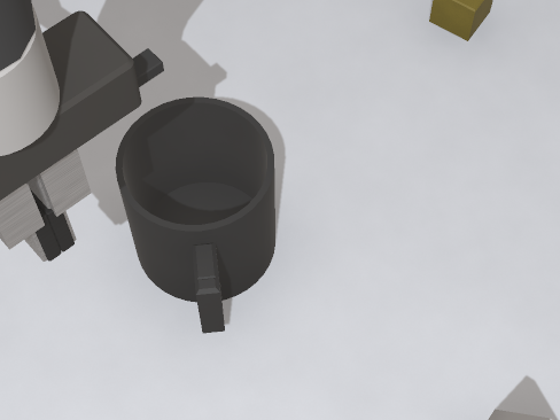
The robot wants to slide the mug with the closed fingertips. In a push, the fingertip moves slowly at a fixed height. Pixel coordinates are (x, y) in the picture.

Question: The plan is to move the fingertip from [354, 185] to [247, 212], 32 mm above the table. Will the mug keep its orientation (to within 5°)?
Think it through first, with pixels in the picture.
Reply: In the picture, it goes mostly left.
The center of mass is at [202, 219].
The push's line passes through the center of mass.
Pushing left, through the center of mass, slides it with almost no turn.
Answer: Yes.
